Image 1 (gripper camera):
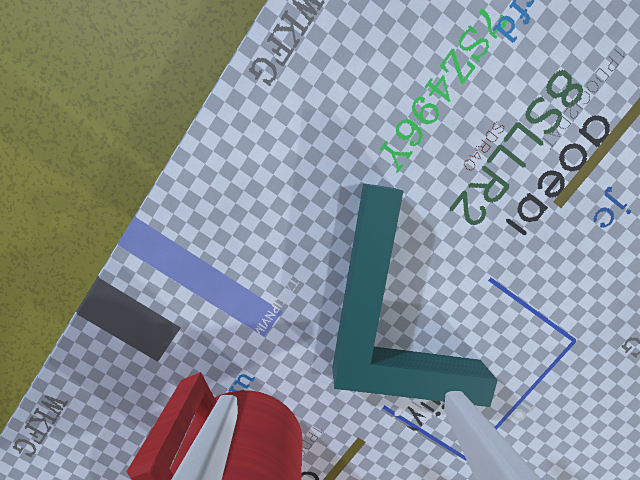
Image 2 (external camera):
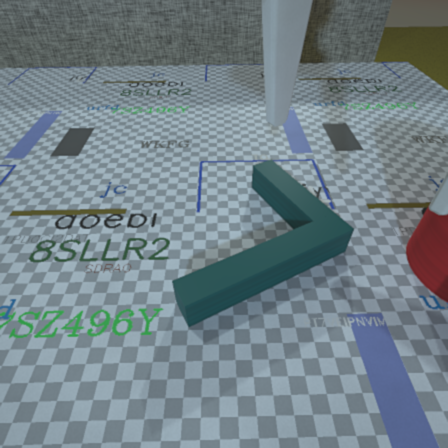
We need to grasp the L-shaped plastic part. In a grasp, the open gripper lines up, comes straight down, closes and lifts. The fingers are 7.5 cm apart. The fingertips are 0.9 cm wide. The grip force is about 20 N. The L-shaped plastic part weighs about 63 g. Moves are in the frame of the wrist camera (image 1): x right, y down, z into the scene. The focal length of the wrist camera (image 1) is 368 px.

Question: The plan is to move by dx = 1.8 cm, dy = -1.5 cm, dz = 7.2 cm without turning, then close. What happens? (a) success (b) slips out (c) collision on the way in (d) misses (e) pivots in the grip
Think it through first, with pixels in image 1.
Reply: Open fingertips: [298, 319] and [433, 318]
Their height above the table: 1.5 cm
Way in: clear.
The fingers overlap it by 0.7 cm from their tips.
Width at the pads: 1.8 cm
Once gripped, the pads press on it about 10° from head-on.
Weight: about 63 g
Center of mass: [388, 323], 1.8 cm horizontally from the middle of where it's gripped
The pads can hold that.
Answer: a

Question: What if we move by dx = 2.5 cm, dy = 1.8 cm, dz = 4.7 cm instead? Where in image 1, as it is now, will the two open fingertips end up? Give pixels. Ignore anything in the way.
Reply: [310, 398] and [463, 395]
